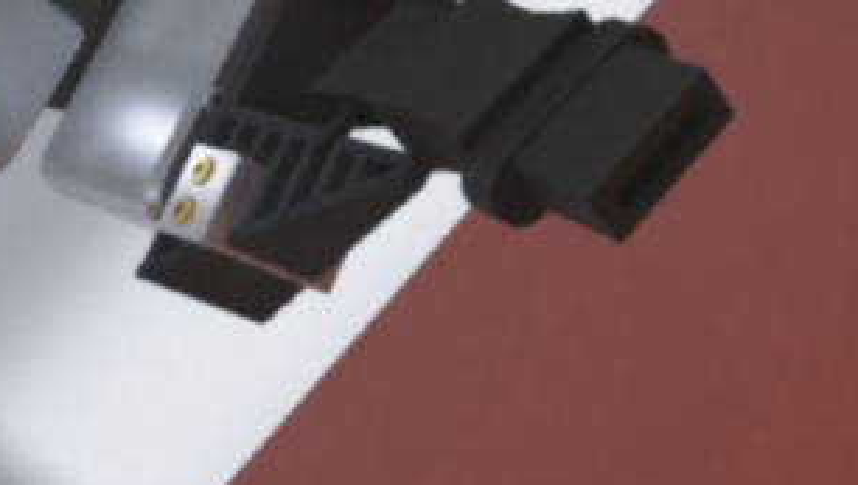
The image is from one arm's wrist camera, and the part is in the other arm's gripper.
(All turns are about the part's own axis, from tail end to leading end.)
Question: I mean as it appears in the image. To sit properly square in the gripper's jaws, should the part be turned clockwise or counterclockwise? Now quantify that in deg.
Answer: Counterclockwise, 20°
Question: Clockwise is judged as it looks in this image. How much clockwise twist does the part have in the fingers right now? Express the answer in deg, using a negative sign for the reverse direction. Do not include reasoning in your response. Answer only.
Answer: +20
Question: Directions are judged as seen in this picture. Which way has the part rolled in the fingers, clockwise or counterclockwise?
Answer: Clockwise
